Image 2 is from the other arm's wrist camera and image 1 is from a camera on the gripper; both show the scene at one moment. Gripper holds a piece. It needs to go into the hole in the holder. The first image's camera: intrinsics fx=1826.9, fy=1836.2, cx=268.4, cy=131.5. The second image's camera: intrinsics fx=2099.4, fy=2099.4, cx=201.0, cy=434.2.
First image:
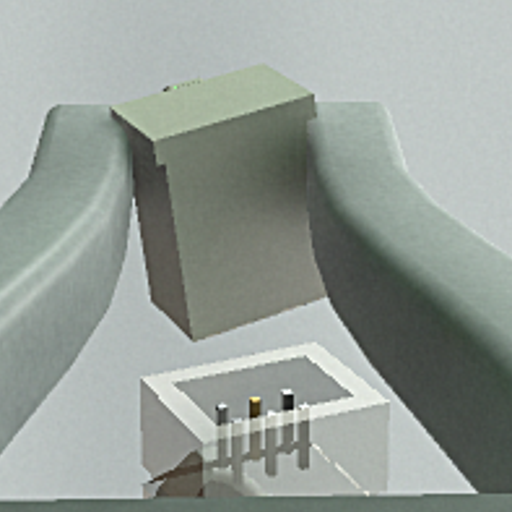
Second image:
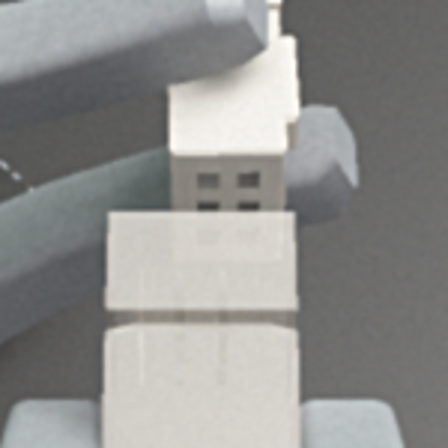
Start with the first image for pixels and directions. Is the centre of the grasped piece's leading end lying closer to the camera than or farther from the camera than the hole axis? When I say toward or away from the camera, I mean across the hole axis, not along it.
Farther

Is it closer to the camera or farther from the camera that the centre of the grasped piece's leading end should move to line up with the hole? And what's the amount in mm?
1.3 mm closer

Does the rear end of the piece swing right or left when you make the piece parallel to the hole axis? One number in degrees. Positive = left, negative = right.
-7

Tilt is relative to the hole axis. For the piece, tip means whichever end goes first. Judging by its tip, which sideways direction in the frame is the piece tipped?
Right

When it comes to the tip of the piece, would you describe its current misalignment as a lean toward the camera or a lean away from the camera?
Away

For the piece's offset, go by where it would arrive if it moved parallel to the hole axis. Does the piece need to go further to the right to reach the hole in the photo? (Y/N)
Y

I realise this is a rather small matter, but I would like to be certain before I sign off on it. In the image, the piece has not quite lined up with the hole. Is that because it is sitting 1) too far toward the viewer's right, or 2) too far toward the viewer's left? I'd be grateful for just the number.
2

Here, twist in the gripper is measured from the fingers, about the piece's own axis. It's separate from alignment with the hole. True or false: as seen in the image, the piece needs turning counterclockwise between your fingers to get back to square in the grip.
False

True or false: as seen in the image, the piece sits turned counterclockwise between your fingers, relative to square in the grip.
True

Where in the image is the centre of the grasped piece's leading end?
[239, 301]

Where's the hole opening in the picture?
[262, 389]

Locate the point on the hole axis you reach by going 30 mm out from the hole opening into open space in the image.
[262, 31]

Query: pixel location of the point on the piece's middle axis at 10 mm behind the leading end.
[223, 189]

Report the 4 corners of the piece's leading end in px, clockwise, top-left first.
[151, 304], [281, 261], [328, 298], [193, 345]

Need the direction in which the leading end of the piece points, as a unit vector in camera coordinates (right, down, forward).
[0.12, 0.92, 0.38]

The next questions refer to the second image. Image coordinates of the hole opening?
[201, 279]

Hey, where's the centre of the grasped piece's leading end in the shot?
[228, 209]

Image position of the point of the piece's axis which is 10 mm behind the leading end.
[224, 117]

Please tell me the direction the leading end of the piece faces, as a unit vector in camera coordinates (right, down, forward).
[0.02, 0.78, -0.62]

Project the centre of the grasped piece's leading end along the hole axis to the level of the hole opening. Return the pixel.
[228, 288]

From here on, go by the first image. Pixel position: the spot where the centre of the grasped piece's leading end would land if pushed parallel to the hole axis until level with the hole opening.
[239, 382]
